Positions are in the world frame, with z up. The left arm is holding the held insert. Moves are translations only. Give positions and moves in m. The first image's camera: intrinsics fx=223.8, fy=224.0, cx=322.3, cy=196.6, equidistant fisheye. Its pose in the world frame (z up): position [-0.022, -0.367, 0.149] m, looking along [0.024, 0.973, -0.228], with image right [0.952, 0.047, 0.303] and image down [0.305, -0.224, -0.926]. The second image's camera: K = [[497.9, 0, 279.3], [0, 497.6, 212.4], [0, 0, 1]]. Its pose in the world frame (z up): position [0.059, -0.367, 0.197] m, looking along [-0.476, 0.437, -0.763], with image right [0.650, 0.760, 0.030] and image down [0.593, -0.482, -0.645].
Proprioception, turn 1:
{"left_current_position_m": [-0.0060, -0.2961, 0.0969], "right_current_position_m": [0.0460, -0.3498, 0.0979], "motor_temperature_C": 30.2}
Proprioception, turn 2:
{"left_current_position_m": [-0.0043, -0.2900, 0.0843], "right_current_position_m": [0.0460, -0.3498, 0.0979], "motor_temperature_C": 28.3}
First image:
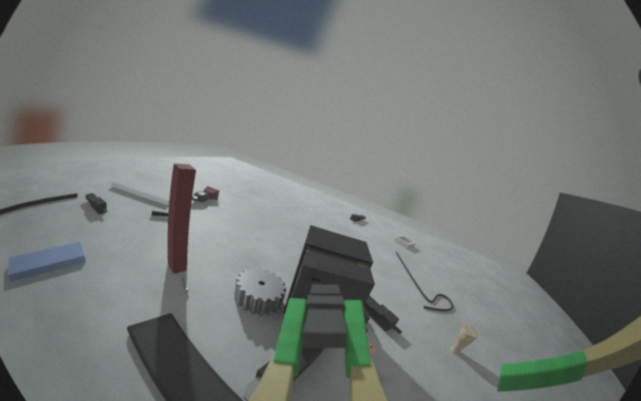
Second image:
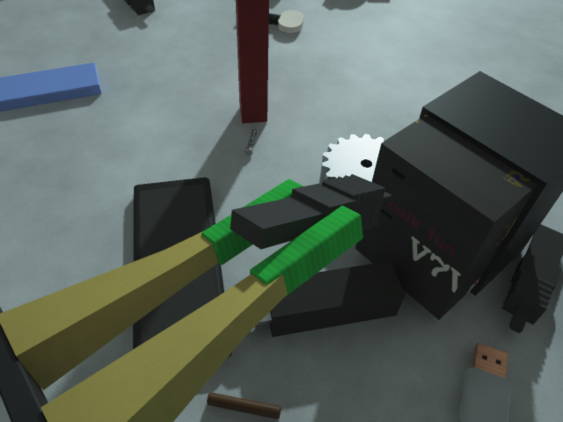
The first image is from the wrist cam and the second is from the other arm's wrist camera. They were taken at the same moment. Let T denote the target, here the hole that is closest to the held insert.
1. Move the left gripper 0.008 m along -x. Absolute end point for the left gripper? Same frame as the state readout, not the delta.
[-0.0123, -0.2900, 0.0843]
